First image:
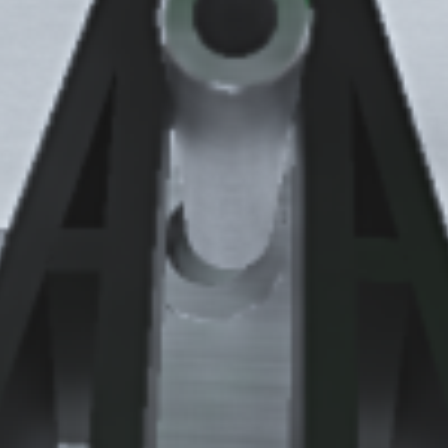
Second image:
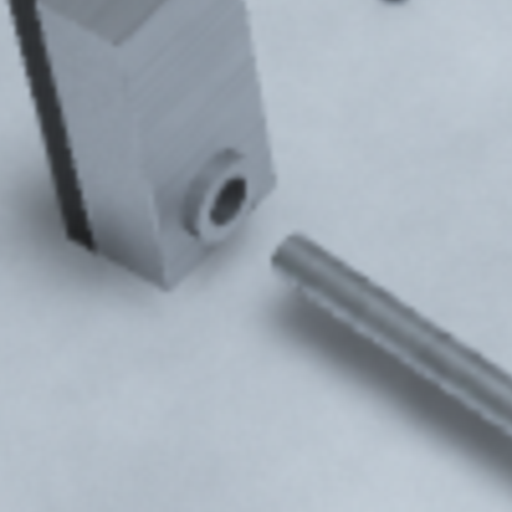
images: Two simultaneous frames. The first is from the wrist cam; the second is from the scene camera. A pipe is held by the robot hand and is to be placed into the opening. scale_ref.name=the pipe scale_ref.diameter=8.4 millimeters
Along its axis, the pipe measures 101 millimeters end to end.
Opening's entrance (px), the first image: (209, 239)
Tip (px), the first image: (229, 225)
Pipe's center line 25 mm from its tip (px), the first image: (230, 192)
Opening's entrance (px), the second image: (228, 201)
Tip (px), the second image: (287, 253)
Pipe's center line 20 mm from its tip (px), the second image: (375, 313)
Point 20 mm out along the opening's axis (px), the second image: (320, 253)
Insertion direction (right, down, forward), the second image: [-0.83, -0.46, 0.33]
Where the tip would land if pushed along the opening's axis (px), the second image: (216, 213)
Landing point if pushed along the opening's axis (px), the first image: (240, 242)
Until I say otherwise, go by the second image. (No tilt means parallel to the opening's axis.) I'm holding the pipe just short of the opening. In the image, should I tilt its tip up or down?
Down
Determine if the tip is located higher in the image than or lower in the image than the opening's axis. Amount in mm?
2.7 mm lower
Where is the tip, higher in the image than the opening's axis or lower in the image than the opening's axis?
Lower
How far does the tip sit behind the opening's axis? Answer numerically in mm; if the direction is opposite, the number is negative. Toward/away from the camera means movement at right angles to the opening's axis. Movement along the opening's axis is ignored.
-1.7
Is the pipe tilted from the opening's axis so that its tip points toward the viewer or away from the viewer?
Away
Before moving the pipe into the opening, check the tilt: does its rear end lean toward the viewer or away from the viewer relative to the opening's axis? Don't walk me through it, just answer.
Toward
